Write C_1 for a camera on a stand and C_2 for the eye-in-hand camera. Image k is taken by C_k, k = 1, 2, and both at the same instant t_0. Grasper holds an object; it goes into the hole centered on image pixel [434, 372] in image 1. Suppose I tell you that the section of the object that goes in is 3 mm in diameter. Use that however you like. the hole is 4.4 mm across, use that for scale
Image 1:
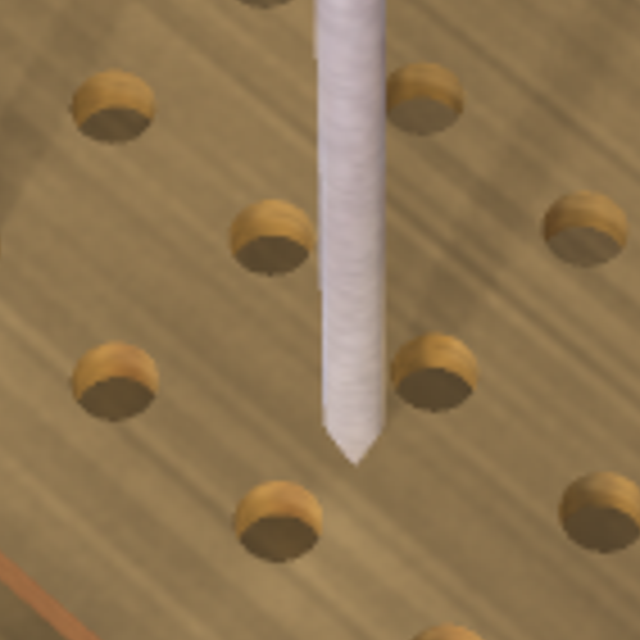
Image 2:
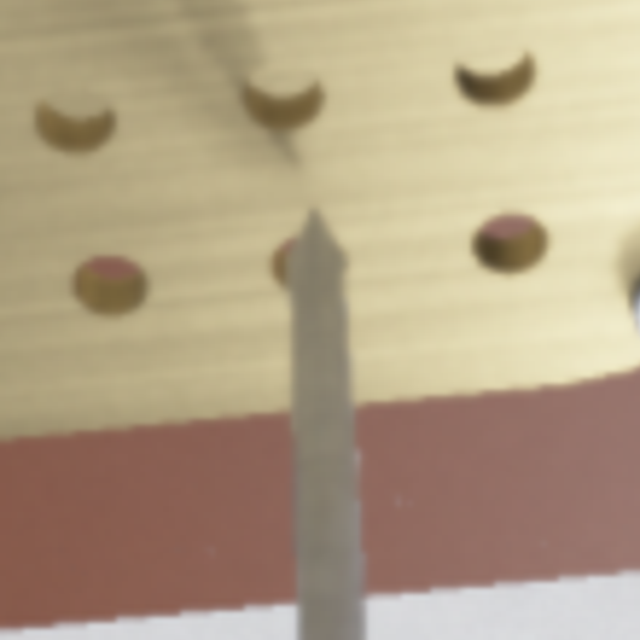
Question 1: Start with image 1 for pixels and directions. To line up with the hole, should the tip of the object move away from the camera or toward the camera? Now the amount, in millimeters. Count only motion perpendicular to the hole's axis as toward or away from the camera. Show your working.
Image 1: tip at [354, 460], hole at [434, 372]
Image 2: tip at [314, 209], hole at [283, 97]
Let g be the gap along the axis, d the offset away from image 1's camera, and s the offset to the right in image 1
s ≈ -3.9 mm
In image 1 it looks -4.3 mm out along the axis: 0.47 g + 0.88 d + 0.01 s = -4.3
In image 2 it looks 6.1 mm out along the axis: 0.55 g - 0.55 d - 0.64 s = 6.1
Solving: g = 1.1 mm, d = -5.4 mm
Final answer: away, 5.4 mm
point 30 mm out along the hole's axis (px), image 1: [439, 56]
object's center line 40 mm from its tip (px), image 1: [351, 32]
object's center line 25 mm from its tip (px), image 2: [328, 536]
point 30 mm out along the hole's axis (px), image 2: [289, 487]
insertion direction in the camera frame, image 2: [0.01, -0.56, 0.83]
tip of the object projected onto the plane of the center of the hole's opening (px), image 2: [314, 197]
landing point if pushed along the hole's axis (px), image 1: [355, 470]
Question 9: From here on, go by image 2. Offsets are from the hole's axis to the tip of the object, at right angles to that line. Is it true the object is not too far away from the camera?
No
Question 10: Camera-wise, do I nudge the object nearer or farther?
nearer
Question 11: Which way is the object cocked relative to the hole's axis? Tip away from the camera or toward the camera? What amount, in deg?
0°
